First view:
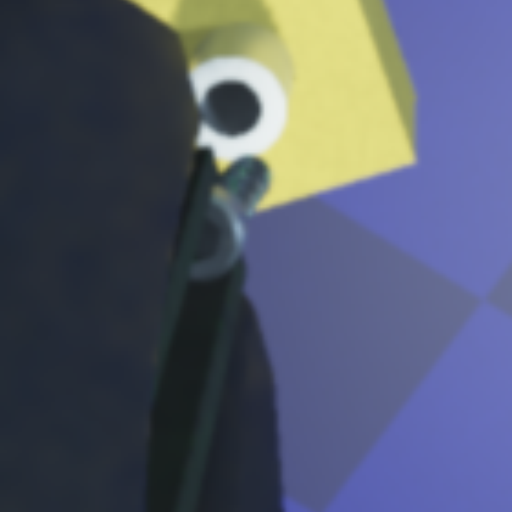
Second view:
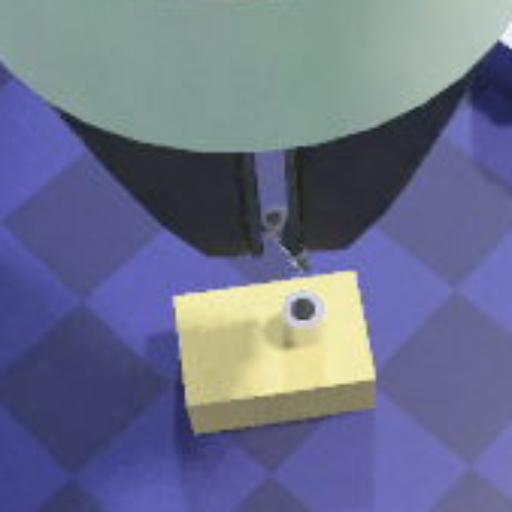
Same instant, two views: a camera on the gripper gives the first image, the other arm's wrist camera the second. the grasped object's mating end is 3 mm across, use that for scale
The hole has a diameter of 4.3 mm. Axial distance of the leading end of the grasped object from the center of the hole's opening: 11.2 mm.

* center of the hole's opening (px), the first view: (231, 108)
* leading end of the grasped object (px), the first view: (249, 177)
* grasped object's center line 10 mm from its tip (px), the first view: (219, 211)
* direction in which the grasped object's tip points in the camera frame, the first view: [0.07, 0.00, 1.00]
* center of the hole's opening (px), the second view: (302, 309)
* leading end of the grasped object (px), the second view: (302, 265)
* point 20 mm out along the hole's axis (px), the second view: (299, 252)
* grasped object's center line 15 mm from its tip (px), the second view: (276, 222)
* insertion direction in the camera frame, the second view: [0.02, 0.61, 0.79]
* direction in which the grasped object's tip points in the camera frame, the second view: [0.26, 0.57, 0.78]
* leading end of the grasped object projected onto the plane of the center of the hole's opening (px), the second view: (304, 296)
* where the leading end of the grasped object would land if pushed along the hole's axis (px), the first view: (266, 107)
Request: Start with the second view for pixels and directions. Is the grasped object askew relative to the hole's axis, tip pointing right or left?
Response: right
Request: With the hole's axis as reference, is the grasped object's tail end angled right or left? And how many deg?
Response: left, 14°
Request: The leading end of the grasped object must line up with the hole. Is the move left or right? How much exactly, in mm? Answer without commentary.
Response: left, 0.5 mm
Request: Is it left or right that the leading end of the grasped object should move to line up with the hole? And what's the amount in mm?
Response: left, 0.5 mm
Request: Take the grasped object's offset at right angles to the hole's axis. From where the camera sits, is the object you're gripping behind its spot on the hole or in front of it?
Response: Behind
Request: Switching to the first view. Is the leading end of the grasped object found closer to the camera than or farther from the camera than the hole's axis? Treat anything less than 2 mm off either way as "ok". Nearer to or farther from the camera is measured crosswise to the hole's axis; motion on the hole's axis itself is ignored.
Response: ok
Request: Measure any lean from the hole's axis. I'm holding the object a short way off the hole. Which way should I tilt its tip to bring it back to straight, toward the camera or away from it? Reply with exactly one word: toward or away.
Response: toward
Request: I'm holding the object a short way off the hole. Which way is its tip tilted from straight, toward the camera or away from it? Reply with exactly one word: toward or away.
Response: away
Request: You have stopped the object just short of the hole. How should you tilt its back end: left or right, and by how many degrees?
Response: Right, 7°
